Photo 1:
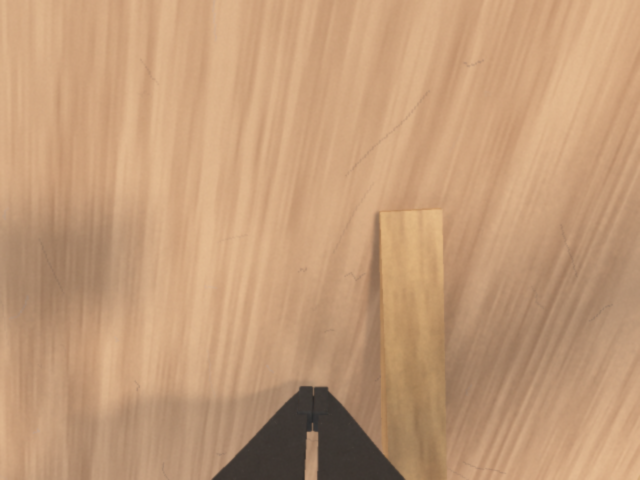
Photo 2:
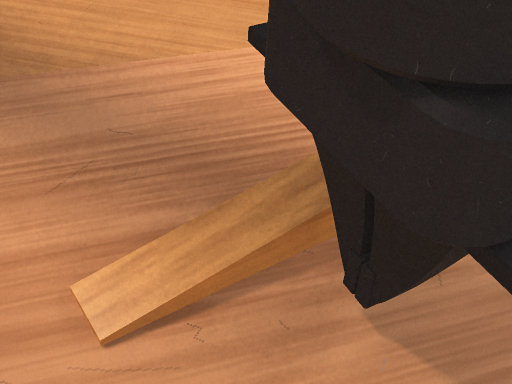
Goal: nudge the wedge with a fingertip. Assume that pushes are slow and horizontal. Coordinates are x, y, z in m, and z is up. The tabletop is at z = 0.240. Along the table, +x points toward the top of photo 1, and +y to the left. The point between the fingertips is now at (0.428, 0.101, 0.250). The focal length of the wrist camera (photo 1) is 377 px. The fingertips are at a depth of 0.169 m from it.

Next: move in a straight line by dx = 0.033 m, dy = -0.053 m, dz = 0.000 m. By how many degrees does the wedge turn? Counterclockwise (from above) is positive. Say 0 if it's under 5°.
-31
